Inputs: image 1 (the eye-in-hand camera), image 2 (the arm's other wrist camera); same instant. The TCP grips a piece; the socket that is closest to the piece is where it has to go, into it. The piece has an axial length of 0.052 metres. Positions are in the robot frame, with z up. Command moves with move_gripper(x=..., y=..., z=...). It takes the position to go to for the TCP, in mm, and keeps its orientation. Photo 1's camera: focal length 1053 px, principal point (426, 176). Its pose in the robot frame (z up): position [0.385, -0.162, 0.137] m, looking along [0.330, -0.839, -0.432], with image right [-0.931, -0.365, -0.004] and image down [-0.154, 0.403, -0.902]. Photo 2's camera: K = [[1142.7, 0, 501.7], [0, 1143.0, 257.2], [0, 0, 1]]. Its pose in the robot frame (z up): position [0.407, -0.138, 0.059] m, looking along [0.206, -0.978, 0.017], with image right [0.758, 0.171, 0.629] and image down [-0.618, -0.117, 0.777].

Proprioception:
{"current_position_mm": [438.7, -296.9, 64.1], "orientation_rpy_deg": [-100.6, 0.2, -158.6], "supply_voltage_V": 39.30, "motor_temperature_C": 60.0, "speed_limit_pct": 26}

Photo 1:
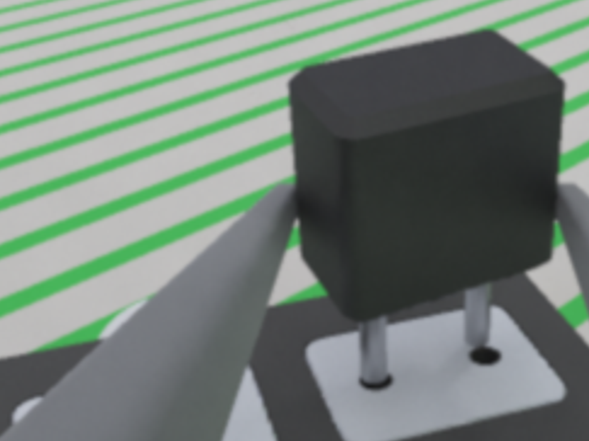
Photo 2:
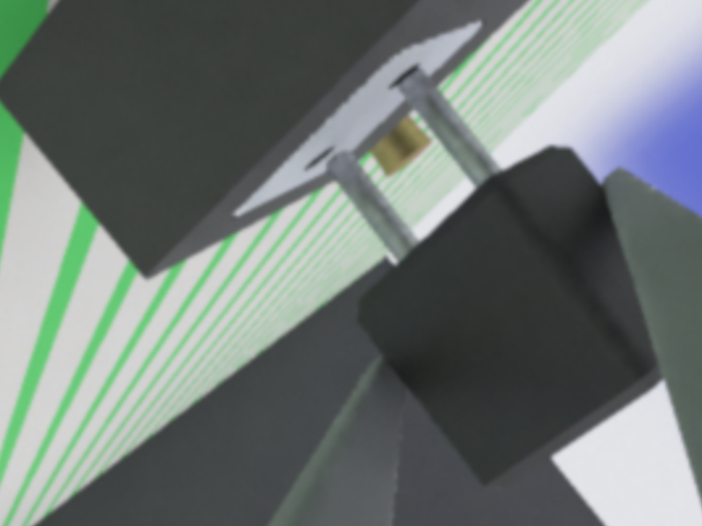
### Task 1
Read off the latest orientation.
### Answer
[-100.6, 0.2, -158.6]
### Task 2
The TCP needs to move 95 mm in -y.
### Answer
move_gripper(x=438.7, y=-391.9, z=64.1)
